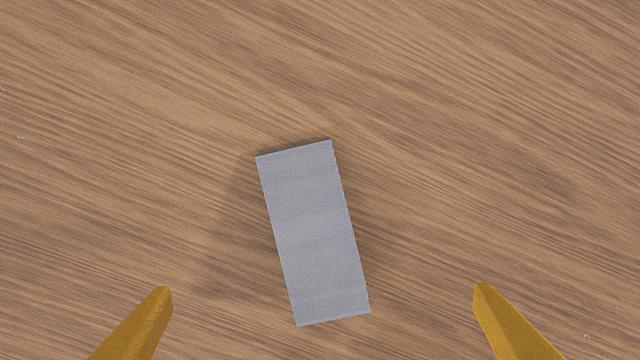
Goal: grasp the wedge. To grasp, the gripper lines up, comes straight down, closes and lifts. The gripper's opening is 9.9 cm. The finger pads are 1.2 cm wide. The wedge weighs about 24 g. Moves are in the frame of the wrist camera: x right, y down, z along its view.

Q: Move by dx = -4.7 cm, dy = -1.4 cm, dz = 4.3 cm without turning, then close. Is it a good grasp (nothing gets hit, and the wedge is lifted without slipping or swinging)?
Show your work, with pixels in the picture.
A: Open fingertips: [91, 239] and [326, 236]
Their height above the table: 0.4 cm
Way in: a finger hits the wedge at [332, 259].
Answer: No

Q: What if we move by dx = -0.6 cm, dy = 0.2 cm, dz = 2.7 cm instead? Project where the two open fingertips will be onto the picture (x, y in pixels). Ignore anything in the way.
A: [176, 286] and [433, 283]

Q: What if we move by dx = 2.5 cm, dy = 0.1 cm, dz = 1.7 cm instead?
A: [253, 289] and [525, 286]

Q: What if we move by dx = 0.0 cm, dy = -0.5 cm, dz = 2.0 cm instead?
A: [188, 272] and [455, 269]

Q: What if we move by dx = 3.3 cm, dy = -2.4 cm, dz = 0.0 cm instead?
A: [273, 226] and [575, 222]
